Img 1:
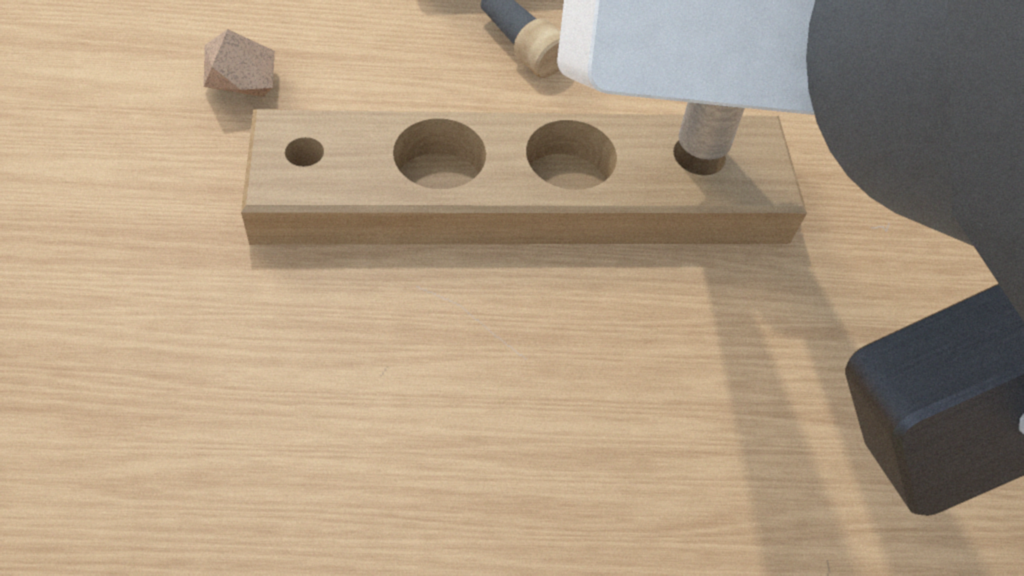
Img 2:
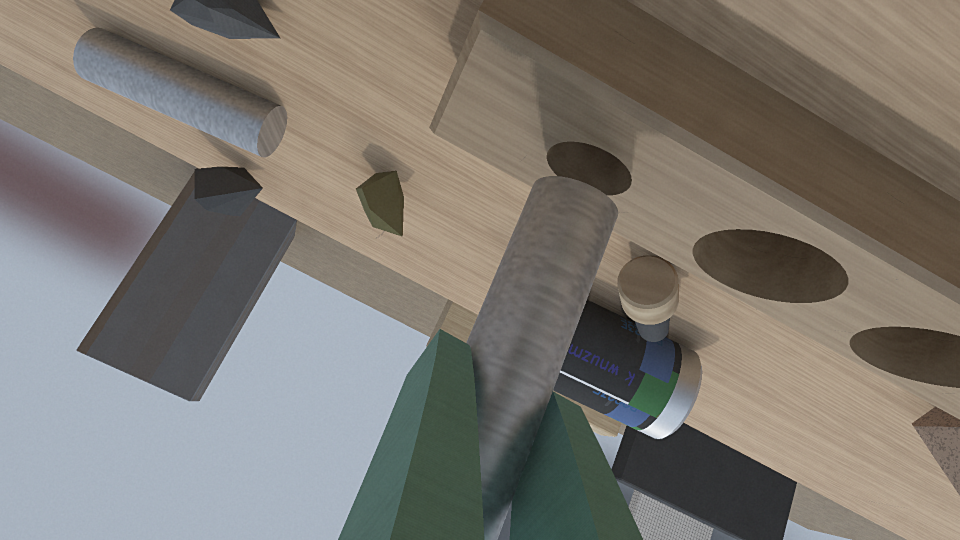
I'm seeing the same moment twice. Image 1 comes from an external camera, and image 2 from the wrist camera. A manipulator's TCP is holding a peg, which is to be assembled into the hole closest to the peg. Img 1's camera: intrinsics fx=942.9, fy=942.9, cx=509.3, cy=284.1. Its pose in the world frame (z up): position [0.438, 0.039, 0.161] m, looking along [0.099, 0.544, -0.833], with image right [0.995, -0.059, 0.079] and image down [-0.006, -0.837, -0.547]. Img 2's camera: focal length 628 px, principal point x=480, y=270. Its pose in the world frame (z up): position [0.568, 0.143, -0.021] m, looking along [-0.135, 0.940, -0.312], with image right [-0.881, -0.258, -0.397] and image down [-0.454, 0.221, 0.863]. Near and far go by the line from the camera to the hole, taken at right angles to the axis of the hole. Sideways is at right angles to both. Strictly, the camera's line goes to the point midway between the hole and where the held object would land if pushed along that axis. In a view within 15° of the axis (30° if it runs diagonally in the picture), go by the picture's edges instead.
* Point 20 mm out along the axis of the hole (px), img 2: x=554, y=249
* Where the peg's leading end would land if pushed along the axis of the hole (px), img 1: x=699, y=154
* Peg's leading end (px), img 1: x=705, y=139
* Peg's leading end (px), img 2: x=574, y=201
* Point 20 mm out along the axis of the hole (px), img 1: x=714, y=116
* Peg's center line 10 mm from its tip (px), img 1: x=711, y=119
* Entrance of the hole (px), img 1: x=699, y=154
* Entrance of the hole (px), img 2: x=588, y=169
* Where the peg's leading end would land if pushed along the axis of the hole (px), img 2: x=588, y=170
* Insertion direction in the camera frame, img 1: [-0.08, 0.55, 0.83]
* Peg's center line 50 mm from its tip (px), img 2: x=485, y=426

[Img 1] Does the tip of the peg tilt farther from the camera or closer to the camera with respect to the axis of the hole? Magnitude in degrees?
Closer, 1°
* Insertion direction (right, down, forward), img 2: [0.40, -0.86, 0.31]

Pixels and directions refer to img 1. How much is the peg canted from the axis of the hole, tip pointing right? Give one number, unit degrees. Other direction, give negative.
+2

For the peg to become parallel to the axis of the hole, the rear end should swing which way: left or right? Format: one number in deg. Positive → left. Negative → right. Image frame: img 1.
-2
